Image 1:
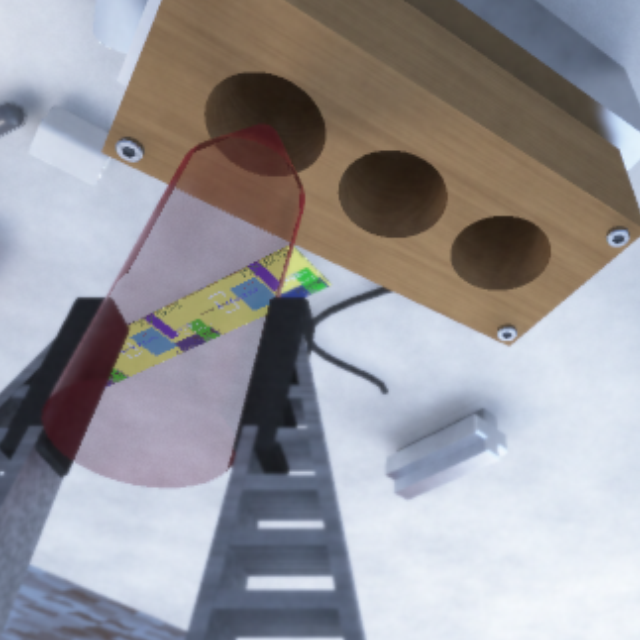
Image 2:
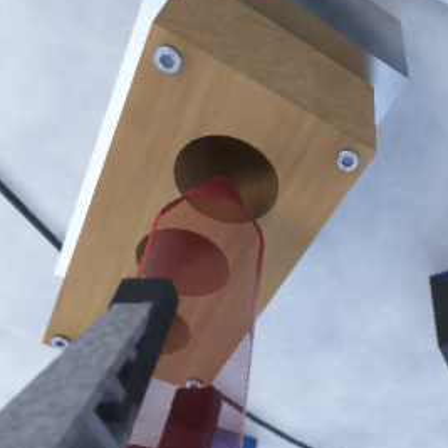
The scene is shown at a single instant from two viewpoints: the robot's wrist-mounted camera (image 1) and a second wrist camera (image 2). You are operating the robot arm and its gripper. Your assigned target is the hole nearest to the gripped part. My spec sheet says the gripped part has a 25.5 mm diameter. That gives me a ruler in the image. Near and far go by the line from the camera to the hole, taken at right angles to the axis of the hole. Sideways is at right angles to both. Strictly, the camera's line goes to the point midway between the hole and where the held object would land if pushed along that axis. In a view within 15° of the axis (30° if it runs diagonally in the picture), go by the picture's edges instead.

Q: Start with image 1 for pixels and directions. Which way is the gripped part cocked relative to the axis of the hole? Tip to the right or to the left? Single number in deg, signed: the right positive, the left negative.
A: +1
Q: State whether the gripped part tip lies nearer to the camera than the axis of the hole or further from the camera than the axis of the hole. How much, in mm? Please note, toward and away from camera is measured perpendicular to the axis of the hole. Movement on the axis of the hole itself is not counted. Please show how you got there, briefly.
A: Image 1: tip at [264, 136], hole at [265, 127]
Image 2: tip at [221, 186], hole at [227, 182]
Let g be the gap along the axis, d the offset away from image 1's camera, and s the offset to the right in image 1
s ≈ 0.4 mm
In image 1 it looks 1.9 mm out along the axis: 0.56 g + 0.83 d = 1.9
In image 2 it looks -1.1 mm across the axis (right is positive): -1.0 d - 0.02 s = -1.1
Solving: g = 1.8 mm, d = 1.1 mm
So: 1.1 mm further
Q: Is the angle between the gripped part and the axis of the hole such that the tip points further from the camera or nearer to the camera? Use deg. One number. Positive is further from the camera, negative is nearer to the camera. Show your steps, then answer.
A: If it were straight, the gripped part would be seen about 35° from end-on
It's seen about 33° from end-on
Its back end leans 35 - 33 = 2° nearer to the camera, so its tip points further from the camera
So: +2
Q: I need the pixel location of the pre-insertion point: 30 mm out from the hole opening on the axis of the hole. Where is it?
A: [236, 207]
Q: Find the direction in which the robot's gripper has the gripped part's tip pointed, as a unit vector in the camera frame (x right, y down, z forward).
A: [-0.01, -0.67, 0.75]
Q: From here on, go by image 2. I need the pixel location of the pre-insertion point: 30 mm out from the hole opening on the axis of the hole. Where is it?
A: [206, 254]
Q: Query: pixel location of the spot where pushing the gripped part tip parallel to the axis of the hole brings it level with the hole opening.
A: [222, 182]
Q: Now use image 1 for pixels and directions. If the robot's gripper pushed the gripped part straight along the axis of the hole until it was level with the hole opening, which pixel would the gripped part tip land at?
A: [266, 131]
